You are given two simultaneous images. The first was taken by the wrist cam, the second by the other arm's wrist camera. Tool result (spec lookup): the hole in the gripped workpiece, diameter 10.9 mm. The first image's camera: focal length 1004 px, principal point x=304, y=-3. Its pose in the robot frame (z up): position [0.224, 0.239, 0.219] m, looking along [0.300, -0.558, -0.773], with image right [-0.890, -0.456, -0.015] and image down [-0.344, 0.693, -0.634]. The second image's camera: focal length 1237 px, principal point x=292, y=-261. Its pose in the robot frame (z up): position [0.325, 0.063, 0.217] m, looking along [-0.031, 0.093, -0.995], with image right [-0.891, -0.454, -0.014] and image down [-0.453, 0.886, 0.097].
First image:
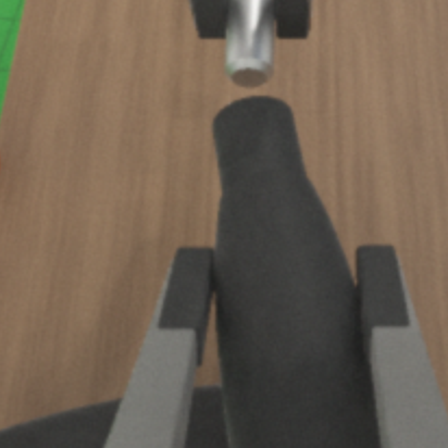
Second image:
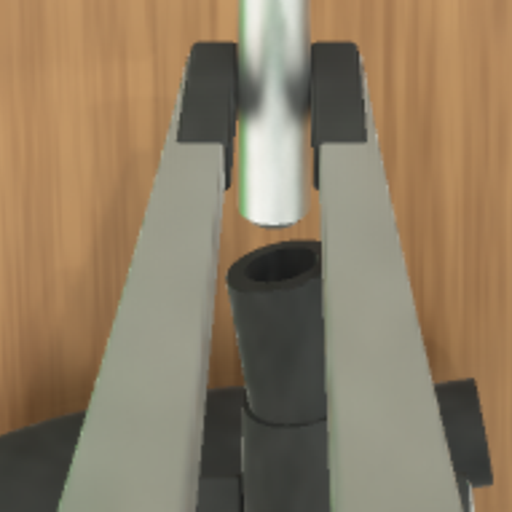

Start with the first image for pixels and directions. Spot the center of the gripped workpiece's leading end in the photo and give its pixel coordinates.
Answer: x=252, y=121
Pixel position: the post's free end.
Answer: x=248, y=78
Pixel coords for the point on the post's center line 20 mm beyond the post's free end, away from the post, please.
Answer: x=244, y=164
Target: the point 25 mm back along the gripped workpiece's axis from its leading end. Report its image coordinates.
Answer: x=272, y=226
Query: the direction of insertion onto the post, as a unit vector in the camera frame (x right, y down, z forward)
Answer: [0.00, -0.78, 0.62]
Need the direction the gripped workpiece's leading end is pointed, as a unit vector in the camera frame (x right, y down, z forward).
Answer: [-0.18, -0.70, 0.69]
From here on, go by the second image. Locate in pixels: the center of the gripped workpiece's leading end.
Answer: x=281, y=264
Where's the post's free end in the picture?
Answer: x=274, y=216
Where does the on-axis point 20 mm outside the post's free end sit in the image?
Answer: x=274, y=347
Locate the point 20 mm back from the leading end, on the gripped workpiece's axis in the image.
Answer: x=306, y=399
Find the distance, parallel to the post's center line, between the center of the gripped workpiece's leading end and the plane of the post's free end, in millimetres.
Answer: 8.7 mm
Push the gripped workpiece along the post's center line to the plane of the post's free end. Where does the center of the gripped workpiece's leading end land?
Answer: x=281, y=207
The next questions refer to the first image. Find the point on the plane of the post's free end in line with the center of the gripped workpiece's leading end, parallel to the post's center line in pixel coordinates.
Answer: x=254, y=84
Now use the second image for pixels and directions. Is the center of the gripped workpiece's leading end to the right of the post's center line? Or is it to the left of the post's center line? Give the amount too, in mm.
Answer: 1.0 mm right
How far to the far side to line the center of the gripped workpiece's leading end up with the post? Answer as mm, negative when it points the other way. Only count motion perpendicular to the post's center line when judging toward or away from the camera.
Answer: -2.6
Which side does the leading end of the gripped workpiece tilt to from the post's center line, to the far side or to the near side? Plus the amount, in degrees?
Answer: 6.5° to the far side
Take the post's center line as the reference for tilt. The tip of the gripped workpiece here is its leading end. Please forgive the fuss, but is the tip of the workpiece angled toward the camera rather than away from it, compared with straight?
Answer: No
